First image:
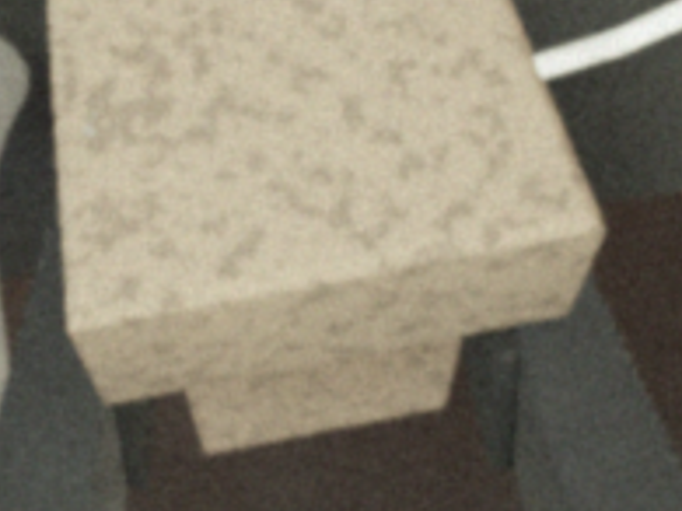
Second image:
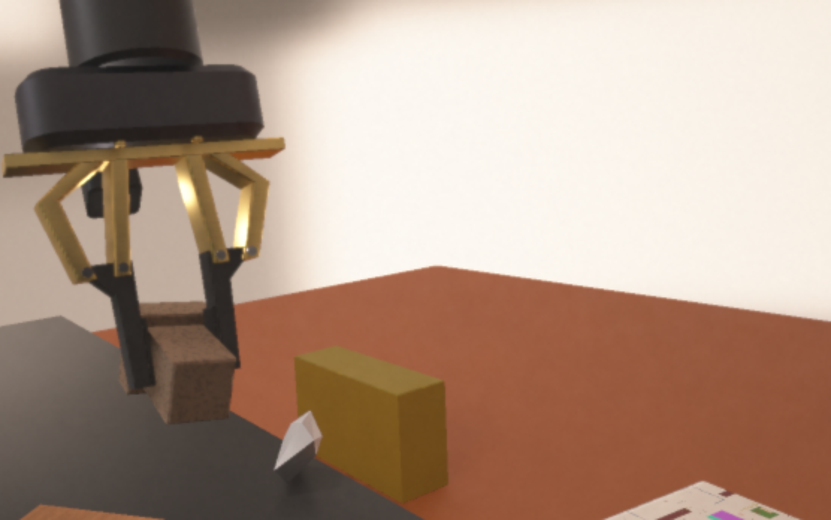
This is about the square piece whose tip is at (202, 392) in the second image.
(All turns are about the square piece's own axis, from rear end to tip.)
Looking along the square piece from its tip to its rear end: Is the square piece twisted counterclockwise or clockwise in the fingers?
Clockwise
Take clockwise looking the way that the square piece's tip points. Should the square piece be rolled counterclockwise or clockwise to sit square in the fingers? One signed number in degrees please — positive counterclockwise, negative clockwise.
-8
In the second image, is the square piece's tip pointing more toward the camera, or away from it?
Toward
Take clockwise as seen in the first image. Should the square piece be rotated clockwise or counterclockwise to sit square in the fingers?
Clockwise
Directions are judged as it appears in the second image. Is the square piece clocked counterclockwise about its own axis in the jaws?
No
